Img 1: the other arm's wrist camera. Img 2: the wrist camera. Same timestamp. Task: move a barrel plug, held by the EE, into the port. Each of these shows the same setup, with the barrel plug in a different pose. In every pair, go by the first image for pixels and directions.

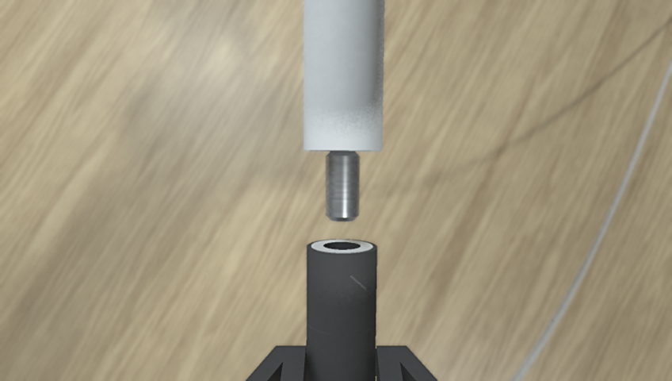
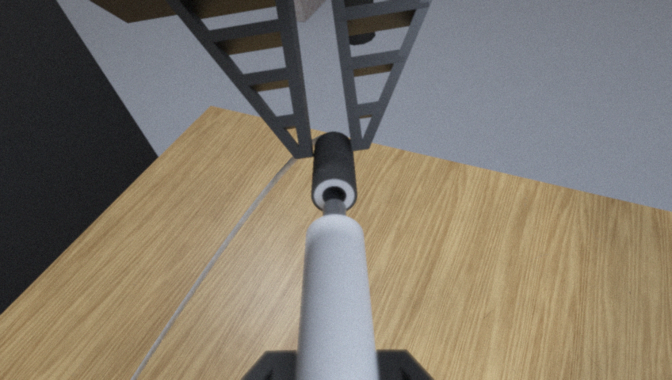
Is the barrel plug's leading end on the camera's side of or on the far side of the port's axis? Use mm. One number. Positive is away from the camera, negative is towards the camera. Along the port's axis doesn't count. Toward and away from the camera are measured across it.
0
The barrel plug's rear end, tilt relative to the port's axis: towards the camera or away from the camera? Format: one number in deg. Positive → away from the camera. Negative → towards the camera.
0
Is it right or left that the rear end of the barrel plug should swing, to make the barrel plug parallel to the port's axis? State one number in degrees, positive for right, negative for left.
0

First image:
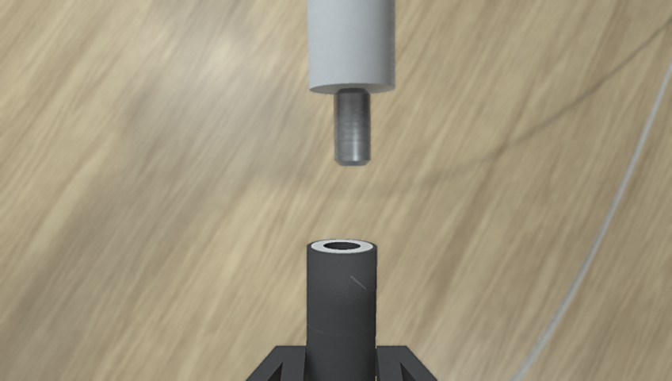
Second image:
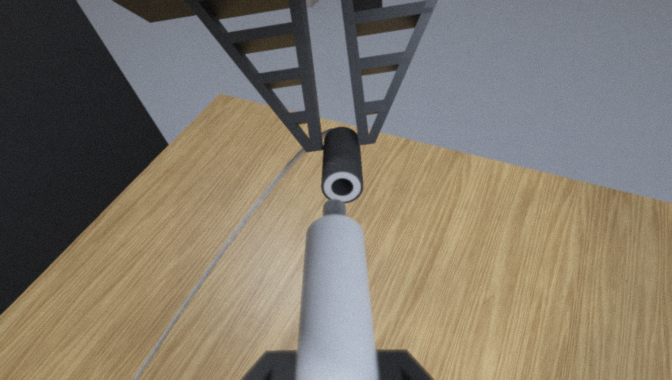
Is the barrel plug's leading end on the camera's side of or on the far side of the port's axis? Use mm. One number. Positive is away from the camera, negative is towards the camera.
-4
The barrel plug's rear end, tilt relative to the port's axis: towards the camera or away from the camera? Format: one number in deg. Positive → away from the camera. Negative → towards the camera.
-2
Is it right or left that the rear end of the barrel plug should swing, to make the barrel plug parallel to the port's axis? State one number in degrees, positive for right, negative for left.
1

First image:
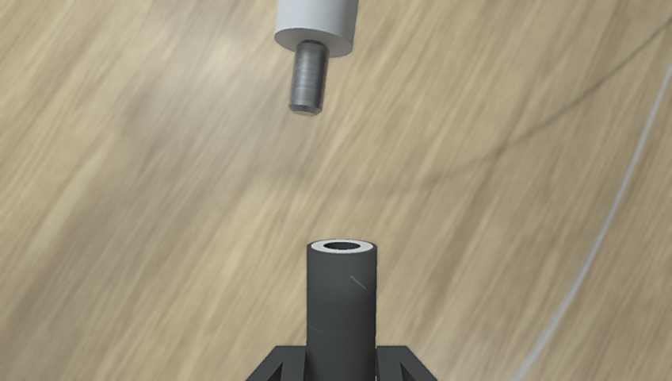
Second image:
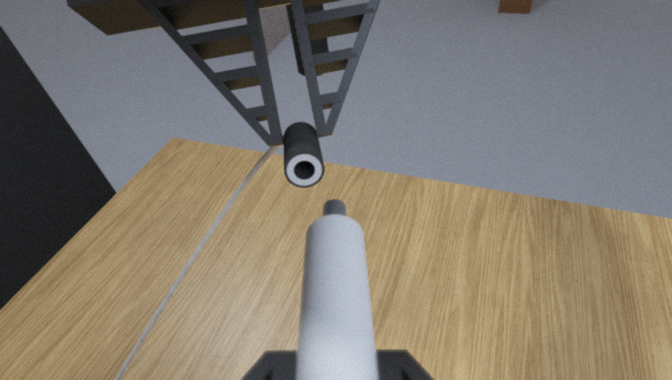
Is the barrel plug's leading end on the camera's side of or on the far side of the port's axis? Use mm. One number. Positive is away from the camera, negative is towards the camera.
1
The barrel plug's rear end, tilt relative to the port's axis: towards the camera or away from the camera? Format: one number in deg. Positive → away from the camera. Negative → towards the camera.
4
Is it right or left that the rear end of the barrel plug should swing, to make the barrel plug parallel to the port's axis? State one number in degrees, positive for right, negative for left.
-7
